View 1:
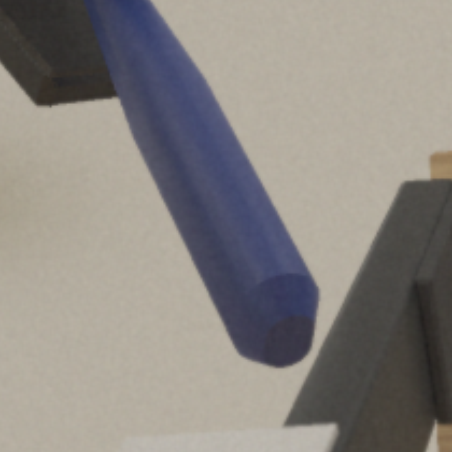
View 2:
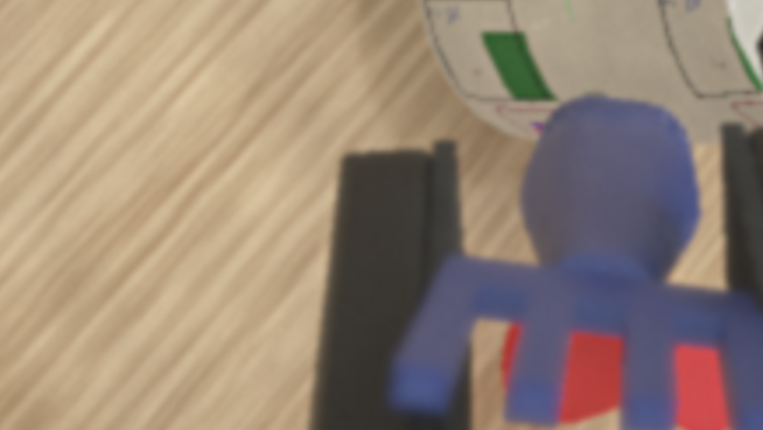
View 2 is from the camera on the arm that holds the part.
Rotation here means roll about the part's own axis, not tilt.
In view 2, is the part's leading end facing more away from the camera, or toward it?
away
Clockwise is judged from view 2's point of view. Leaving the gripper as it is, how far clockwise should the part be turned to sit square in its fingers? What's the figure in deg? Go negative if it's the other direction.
-11
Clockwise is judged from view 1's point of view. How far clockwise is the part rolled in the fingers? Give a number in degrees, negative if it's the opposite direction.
-11
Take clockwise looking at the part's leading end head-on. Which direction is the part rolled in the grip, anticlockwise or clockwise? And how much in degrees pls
11° anticlockwise
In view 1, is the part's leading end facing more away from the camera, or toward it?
toward
